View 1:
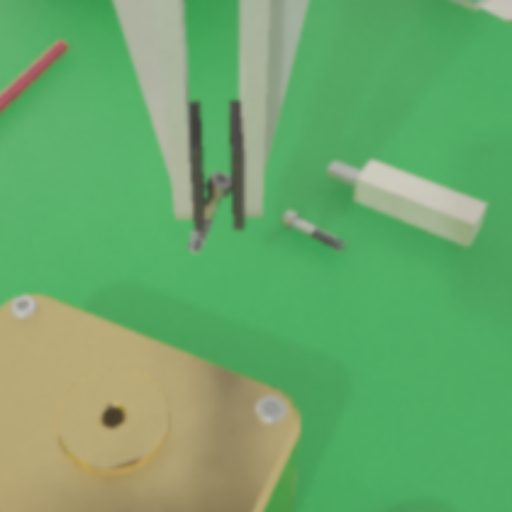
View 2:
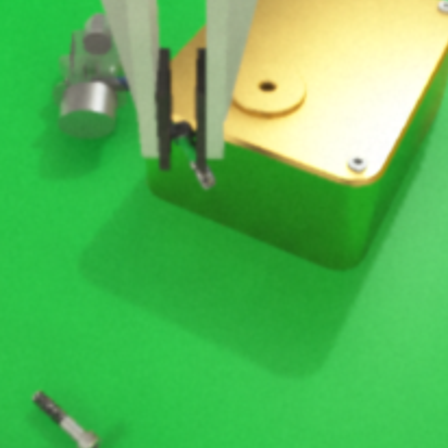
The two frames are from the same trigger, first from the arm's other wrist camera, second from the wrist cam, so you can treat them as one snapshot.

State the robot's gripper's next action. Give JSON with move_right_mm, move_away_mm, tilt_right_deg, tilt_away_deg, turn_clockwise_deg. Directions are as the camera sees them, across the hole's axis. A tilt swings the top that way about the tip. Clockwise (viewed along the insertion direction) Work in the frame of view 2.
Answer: {"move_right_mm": 12.2, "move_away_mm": 35.0, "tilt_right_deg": 19, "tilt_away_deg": 5, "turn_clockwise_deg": 0}

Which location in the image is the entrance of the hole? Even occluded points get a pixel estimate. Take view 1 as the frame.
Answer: (112,415)

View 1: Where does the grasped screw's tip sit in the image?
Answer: (194,247)

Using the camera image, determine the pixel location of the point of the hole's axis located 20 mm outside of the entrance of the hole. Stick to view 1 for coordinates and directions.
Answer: (97,341)

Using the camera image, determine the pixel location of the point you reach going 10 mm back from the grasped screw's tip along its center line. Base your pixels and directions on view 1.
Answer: (209,209)

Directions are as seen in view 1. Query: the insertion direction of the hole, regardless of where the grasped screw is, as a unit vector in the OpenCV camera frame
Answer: [0.02, 0.73, 0.68]

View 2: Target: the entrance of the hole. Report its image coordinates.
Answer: (267,86)

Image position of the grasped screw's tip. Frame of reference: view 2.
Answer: (209,182)

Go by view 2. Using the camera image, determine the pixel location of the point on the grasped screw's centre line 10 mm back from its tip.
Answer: (192,152)

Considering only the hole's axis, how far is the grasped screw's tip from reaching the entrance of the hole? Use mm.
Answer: 2.7 mm

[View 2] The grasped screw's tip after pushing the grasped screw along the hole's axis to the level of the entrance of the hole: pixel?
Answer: (209,191)

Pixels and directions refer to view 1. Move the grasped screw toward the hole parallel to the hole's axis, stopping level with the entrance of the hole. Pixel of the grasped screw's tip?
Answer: (195,257)

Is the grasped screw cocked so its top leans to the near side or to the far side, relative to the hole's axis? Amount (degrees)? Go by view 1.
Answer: 2.1° to the far side

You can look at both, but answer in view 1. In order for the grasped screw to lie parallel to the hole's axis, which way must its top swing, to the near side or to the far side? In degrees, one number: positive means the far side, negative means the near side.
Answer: -2.1
